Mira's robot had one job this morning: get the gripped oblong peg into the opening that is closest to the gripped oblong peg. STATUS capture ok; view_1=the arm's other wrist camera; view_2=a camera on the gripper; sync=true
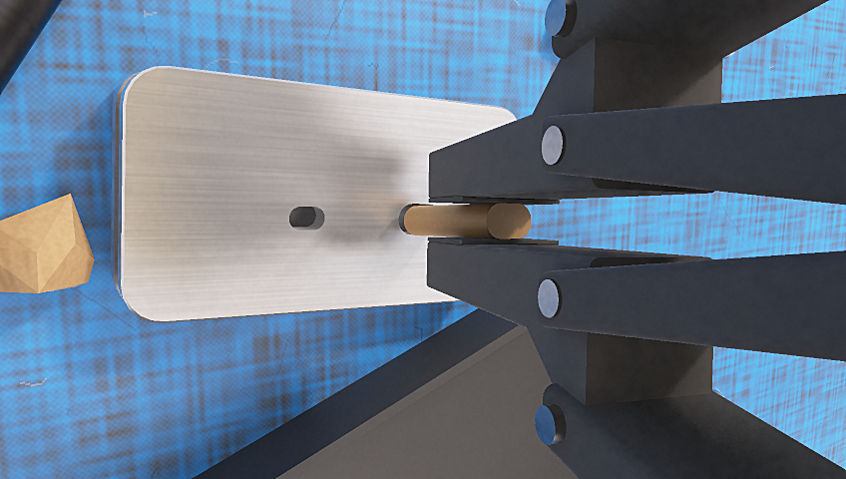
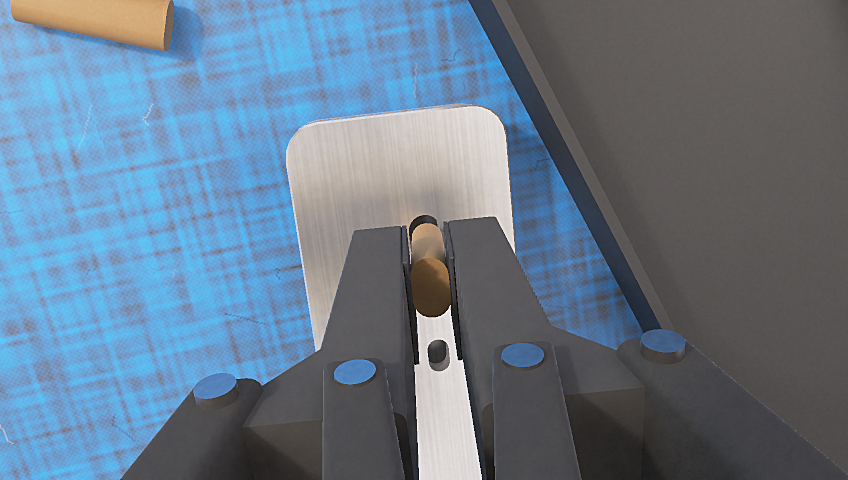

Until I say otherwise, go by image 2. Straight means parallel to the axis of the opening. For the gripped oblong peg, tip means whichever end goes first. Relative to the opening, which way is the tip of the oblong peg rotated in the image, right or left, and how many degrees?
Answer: Right, 7 degrees
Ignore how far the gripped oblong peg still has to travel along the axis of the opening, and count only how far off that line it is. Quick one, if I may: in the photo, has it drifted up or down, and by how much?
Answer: Down, 0.9 mm
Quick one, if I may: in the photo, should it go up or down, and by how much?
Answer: Up, 0.9 mm
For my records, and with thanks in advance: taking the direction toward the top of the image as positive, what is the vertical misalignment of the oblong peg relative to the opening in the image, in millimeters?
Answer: -0.9 mm
